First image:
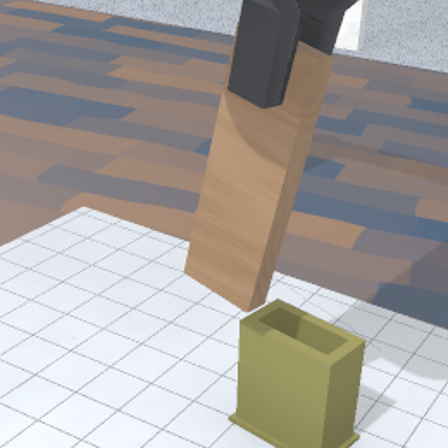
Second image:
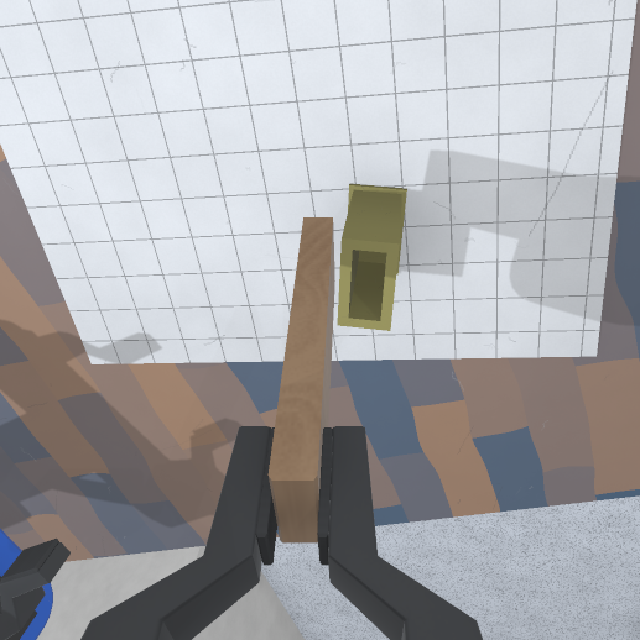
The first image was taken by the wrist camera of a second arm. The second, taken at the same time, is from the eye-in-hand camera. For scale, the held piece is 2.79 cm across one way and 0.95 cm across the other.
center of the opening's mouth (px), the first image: x=302, y=330
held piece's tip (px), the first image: x=223, y=289
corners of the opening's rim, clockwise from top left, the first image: x=256, y=320, x=279, y=306, x=349, y=340, x=327, y=355
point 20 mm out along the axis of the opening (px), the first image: x=307, y=280
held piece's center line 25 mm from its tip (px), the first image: x=239, y=225
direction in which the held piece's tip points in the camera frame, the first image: [-0.29, 0.79, 0.54]
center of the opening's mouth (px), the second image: x=366, y=286
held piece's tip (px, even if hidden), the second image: x=320, y=249
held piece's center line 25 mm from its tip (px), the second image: x=315, y=303
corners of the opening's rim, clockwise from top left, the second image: x=352, y=249, x=386, y=252, x=380, y=321, x=348, y=317
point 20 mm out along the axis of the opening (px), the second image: x=362, y=319
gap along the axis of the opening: 14 mm
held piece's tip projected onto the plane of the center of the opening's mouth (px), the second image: x=326, y=230
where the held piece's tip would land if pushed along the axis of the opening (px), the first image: x=222, y=323
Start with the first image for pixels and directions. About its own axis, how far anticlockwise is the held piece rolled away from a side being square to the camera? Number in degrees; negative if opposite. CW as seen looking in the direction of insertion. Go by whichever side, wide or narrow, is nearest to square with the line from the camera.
-32
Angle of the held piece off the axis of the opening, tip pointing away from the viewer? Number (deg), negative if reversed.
+1
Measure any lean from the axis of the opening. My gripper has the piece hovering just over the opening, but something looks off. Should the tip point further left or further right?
Further right.
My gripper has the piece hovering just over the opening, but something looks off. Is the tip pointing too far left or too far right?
Too far left.
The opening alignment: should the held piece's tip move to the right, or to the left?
right
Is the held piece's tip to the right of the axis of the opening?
no
